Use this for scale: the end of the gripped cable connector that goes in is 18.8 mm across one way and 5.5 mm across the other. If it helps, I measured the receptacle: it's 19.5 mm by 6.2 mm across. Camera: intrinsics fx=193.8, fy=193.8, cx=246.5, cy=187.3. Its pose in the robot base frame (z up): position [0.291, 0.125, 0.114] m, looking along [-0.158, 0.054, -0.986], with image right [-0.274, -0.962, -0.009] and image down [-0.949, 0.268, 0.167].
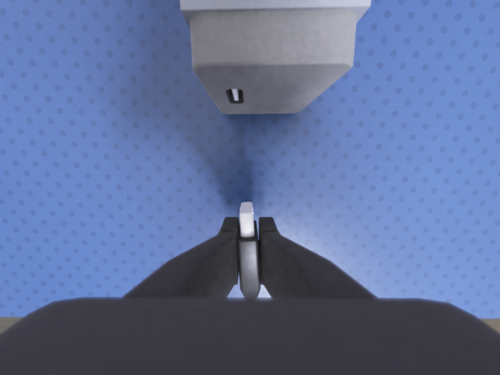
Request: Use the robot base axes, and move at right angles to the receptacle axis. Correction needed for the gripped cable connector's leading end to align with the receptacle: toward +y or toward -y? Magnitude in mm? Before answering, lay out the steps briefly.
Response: Move to the right ≈ -3.8 mm, along [-0.26, -0.96, -0.04]
Move away from the viewer ≈ -0.6 mm, along [0.01, 0.04, -1.00]
y: -3.8 × -0.96 + -0.6 × 0.04 = 3.6 mm
So: 3.6 mm +y

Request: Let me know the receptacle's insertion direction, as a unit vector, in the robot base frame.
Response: [0.97, -0.26, 0.00]

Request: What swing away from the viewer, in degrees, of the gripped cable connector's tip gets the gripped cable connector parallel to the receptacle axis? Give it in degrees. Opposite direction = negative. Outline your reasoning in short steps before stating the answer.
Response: Tip at (246, 206)
30 mm back along its center line: (250, 269)
If it were straight, that would be at (247, 269)
The difference has a component of 0.2 px toward the viewer
At about 1.27 px/mm, that's 0.2 / 1.27 = 0.2 mm
Its rear end leans asin(0.2 / 30) = 0° that way
So: 0

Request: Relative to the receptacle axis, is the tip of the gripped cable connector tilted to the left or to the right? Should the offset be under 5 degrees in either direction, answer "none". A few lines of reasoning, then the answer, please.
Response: Tip at (246, 206)
30 mm back along its center line: (250, 269)
If it were straight, that would be at (247, 269)
The difference has a component of 2.7 px to the right
At about 2.17 px/mm, that's 2.7 / 2.17 = 1.2 mm
Its rear end leans asin(1.2 / 30) = 2° that way, so its tip points to the left
So: none

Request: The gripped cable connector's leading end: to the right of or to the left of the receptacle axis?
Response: right

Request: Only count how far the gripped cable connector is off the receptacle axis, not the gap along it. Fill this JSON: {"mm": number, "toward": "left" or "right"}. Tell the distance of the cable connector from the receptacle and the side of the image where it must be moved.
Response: {"mm": 3.8, "toward": "left"}

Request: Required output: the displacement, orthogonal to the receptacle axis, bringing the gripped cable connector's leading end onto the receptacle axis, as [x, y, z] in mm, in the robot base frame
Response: [1.0, 3.6, 0.8]

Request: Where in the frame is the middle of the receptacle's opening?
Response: (235, 97)

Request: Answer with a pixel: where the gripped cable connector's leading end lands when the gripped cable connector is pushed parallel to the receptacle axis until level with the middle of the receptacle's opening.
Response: (245, 97)

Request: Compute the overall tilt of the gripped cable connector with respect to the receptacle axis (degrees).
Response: 2
